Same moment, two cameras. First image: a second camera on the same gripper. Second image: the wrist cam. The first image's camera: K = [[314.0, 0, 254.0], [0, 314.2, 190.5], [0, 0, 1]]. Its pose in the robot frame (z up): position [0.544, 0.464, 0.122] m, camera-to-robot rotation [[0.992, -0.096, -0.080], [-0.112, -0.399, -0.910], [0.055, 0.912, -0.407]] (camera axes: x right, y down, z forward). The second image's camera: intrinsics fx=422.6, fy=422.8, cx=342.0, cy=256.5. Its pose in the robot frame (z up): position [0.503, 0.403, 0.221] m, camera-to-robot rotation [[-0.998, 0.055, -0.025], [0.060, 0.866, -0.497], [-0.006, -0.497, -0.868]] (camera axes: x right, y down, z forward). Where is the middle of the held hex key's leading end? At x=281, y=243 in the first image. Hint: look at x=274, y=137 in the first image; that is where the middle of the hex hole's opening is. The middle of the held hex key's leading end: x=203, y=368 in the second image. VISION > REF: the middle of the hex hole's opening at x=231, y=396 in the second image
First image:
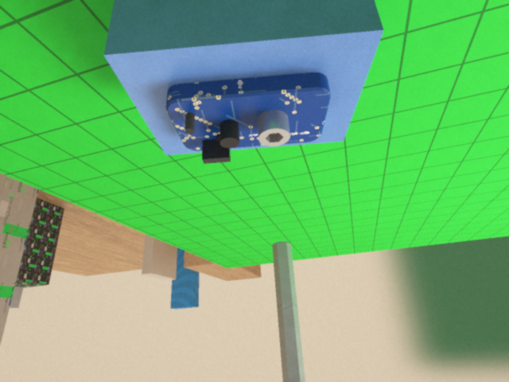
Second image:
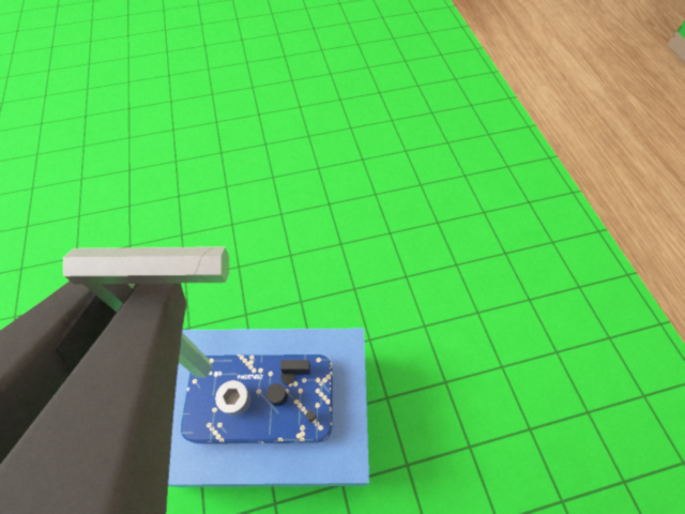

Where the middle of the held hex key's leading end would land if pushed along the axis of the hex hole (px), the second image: x=233, y=396

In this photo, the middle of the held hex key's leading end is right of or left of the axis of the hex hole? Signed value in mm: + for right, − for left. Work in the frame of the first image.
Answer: -0.9
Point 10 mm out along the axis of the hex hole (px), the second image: x=224, y=390
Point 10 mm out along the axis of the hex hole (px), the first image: x=276, y=161
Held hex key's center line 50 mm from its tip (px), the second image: x=126, y=298
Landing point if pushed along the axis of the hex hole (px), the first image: x=271, y=137
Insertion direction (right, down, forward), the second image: [0.01, 0.50, 0.87]
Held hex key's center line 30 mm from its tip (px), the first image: x=291, y=350

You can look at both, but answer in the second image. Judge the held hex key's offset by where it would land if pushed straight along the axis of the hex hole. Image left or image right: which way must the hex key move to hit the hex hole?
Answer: Image left

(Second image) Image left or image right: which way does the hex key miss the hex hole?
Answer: Image right
